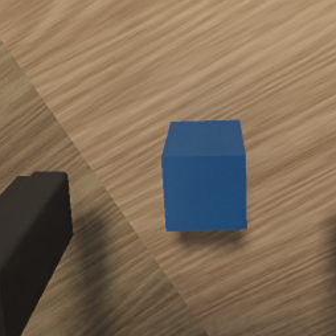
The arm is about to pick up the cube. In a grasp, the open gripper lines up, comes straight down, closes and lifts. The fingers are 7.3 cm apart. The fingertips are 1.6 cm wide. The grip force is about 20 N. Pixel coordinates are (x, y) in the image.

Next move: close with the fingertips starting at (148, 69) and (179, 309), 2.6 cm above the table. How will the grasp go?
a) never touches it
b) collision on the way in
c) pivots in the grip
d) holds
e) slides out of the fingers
a
